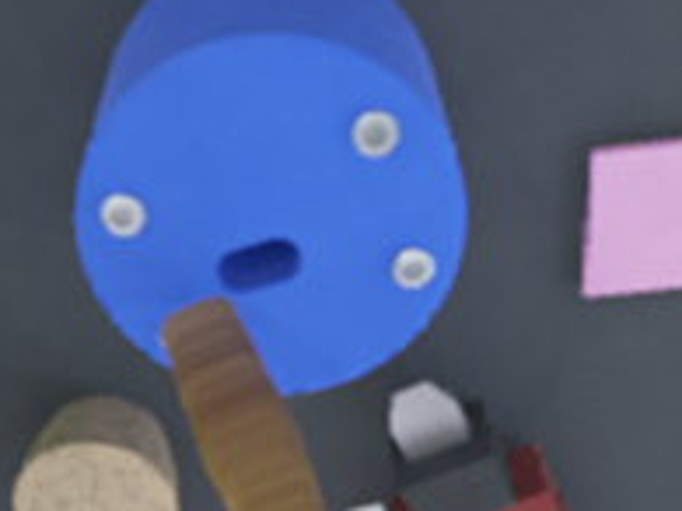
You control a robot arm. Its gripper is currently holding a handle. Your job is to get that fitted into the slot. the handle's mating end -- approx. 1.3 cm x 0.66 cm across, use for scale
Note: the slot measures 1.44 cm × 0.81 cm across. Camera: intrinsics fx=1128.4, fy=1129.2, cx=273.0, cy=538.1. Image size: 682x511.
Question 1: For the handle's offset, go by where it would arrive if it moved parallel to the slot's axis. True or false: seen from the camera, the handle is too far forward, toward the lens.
False

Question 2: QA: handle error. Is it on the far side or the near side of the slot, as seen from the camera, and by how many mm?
Far side, 7.5 mm

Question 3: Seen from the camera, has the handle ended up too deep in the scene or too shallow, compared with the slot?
Too deep

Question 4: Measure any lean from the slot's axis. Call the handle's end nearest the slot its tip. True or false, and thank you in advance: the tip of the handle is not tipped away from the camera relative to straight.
False

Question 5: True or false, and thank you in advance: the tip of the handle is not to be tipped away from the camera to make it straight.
True

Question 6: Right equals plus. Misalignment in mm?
-10.0 mm

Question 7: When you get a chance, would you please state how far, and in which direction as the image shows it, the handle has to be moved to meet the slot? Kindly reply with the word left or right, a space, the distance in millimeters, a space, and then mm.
right 10.0 mm

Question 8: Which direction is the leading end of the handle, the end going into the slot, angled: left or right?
left

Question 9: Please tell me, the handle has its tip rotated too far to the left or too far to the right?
Too far to the left.
